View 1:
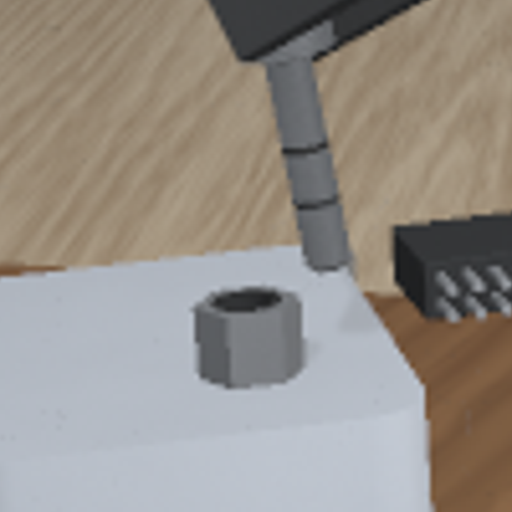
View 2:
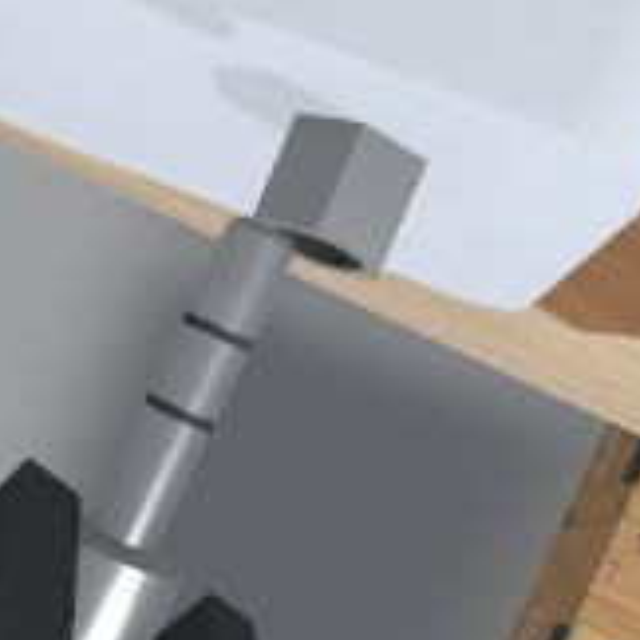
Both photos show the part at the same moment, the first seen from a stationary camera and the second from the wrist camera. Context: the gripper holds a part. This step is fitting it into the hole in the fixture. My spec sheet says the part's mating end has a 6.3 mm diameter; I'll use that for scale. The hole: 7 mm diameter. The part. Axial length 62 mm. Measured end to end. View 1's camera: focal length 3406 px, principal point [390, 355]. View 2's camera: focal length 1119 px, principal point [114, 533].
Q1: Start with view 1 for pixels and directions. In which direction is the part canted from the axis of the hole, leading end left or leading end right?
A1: right
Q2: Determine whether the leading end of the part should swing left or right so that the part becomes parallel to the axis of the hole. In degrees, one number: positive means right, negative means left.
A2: -7.3
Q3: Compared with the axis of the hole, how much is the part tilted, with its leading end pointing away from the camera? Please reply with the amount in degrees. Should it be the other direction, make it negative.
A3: -2.0
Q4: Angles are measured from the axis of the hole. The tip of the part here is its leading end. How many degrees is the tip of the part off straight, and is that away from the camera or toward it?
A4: 2.0°, toward the camera
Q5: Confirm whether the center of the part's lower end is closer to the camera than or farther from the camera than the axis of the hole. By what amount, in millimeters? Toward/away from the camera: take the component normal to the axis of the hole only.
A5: 5.3 mm farther
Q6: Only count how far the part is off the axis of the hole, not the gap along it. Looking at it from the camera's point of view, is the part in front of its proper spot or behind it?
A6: behind
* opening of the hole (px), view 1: [246, 301]
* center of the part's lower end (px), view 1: [330, 267]
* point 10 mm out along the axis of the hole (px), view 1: [241, 228]
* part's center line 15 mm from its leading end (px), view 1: [308, 160]
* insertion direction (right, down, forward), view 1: [0.06, 0.95, 0.31]
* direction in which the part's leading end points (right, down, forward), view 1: [0.19, 0.94, 0.28]
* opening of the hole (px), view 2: [315, 249]
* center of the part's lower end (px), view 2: [266, 226]
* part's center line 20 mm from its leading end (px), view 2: [165, 442]
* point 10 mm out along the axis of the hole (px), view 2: [273, 349]
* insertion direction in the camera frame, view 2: [0.39, -0.92, -0.09]
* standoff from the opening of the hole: 2.2 mm
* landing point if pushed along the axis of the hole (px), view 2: [277, 201]
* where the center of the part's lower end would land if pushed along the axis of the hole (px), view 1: [331, 283]
